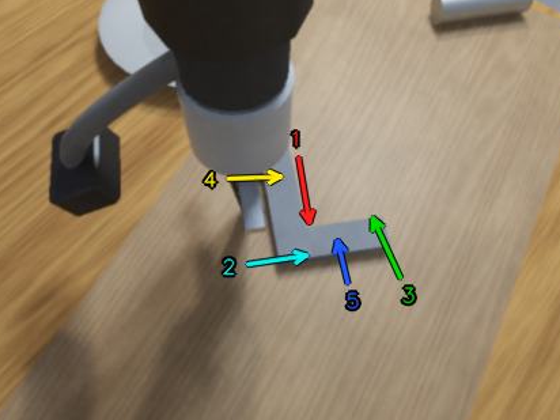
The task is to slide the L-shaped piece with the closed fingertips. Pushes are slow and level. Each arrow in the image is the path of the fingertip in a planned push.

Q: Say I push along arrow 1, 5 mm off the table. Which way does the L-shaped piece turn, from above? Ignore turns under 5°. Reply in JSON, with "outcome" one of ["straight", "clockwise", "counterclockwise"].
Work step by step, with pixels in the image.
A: The push goes from (298, 157) to (309, 222).
In the image, it goes mostly down.
The center of mass is at (307, 217).
The push's line passes through the center of mass.
Pushing down, through the center of mass, slides it with almost no turn.
Answer: {"outcome": "straight"}
